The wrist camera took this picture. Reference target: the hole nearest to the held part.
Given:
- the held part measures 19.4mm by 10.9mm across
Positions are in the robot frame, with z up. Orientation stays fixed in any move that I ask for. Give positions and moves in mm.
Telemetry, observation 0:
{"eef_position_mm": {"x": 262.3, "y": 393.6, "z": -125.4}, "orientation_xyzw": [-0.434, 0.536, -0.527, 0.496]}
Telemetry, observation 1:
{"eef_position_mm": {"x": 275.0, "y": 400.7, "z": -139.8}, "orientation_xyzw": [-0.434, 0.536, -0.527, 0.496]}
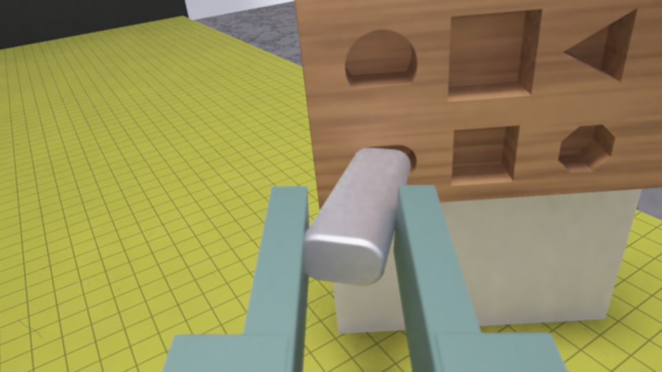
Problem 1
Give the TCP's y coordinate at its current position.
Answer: 400.7 mm
